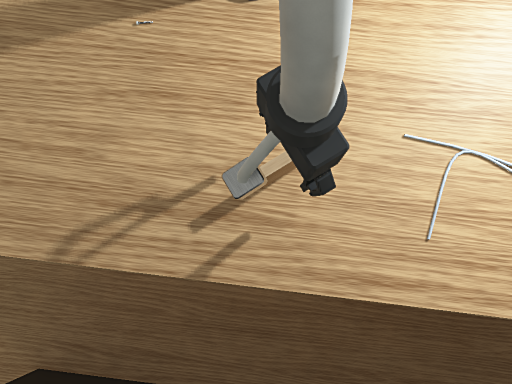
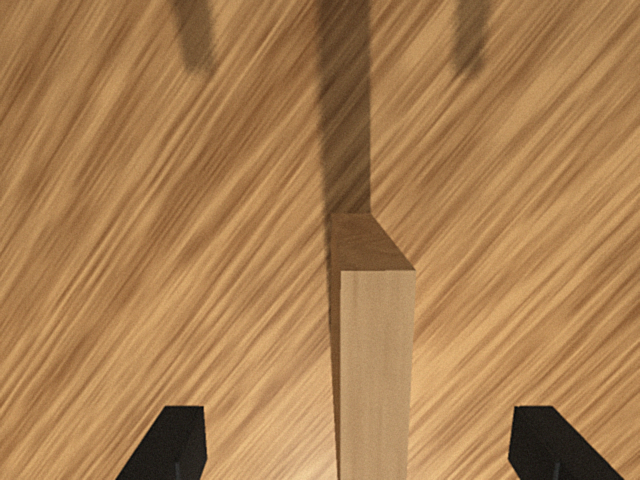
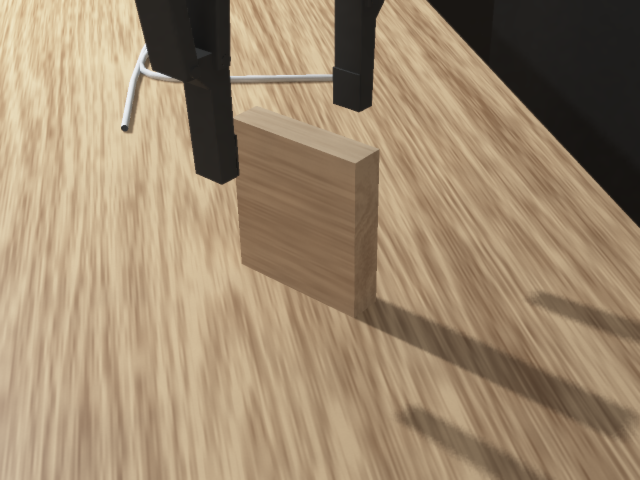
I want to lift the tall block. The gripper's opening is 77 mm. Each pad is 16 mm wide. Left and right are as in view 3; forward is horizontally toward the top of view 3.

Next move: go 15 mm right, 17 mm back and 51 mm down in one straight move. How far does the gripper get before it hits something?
All the way
